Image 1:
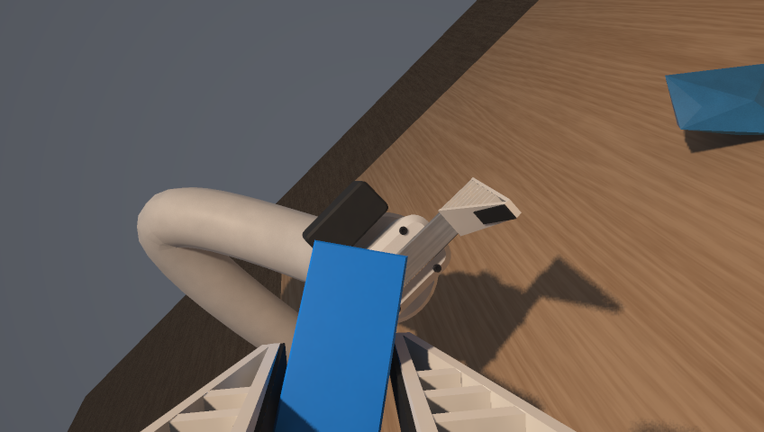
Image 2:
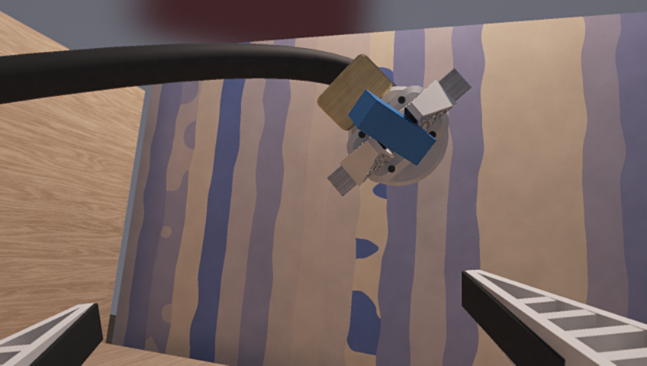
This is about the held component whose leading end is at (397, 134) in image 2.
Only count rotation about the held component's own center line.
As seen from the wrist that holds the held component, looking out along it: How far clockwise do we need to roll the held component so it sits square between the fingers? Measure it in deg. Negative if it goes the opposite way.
-15

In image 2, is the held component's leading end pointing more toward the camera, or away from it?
toward
